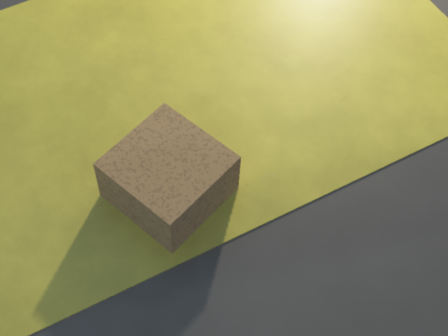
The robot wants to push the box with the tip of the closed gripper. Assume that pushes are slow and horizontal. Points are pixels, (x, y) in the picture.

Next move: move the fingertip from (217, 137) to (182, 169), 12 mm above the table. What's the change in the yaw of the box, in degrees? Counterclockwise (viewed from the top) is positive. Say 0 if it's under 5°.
0
